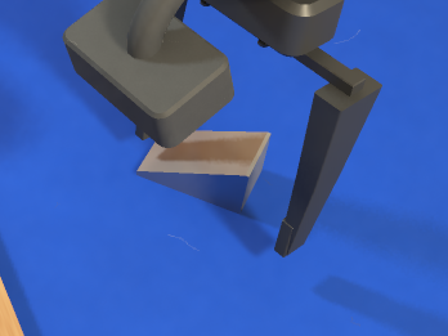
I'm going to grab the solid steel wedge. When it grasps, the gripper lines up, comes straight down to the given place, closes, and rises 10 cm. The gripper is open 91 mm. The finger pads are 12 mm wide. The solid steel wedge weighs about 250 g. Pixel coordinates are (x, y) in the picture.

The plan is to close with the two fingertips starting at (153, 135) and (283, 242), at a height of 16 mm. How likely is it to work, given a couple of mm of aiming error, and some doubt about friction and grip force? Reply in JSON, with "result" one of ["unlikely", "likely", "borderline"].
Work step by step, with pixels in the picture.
Way in: clear.
The fingers overlap it by 8 mm from their tips.
They meet a corner or a slope.
That's too steep for friction to hold.
Answer: {"result": "unlikely"}
